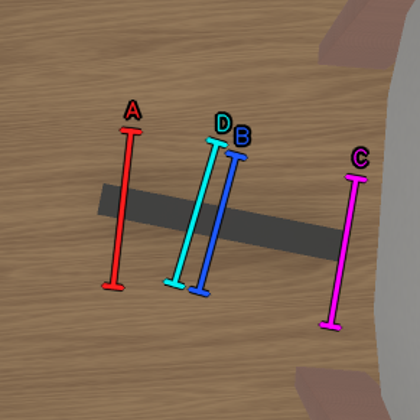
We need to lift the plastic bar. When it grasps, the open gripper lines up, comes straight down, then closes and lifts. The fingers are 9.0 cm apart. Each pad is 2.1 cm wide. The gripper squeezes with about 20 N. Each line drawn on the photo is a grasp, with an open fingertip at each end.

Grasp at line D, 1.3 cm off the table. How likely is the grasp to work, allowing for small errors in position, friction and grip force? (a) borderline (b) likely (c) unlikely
b
